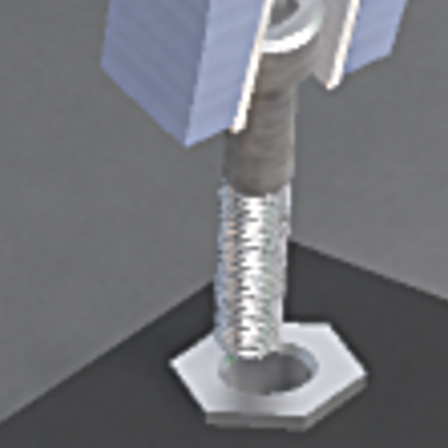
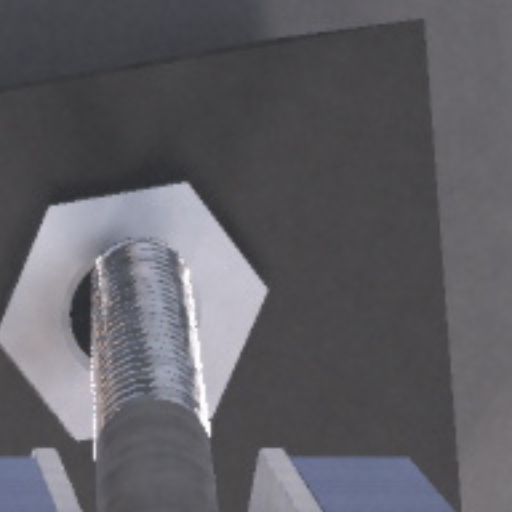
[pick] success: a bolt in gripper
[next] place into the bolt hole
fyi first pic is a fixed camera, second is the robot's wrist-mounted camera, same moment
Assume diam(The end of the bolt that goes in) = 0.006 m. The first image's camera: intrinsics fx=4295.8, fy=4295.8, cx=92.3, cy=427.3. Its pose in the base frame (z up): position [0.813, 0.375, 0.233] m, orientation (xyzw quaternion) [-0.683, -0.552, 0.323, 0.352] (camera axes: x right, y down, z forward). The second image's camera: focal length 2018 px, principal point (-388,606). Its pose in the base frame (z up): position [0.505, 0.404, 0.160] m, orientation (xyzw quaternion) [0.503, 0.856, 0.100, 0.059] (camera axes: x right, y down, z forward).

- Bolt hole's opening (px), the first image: (267,367)
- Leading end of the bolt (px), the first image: (247,334)
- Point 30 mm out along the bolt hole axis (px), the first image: (256,66)
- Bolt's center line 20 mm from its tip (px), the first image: (255,191)
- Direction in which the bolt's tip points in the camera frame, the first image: [-0.01, 0.58, 0.81]
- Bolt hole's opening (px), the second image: (131,313)
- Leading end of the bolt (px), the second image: (139,279)
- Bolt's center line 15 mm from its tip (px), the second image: (147,384)
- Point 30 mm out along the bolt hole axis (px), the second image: (285,368)
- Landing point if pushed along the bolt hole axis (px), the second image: (129,276)
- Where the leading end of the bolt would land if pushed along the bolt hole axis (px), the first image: (248,358)
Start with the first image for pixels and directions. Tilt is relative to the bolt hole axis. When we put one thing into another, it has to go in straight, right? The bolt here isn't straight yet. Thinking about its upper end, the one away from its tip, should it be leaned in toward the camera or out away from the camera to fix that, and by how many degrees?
Out away from the camera, 21 degrees.
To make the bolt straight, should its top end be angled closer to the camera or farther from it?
It should be angled farther from the camera.
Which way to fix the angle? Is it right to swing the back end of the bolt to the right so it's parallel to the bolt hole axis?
No
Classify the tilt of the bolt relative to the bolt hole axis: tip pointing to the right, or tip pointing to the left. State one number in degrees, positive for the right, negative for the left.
-3
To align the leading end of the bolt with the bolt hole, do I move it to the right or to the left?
Right
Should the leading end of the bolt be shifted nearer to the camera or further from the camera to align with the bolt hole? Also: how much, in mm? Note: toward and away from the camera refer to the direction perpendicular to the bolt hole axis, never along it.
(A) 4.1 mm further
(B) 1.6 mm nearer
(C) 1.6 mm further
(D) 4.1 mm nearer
B
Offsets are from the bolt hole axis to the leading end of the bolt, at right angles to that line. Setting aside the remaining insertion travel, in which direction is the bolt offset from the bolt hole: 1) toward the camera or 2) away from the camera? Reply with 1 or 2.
2
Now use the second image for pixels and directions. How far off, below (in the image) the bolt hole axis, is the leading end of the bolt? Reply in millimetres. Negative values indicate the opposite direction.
-2.3
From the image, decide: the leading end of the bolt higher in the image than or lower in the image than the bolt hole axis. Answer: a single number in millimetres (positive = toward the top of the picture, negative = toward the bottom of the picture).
2.3
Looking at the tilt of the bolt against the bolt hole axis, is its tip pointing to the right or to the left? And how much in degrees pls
11 degrees right
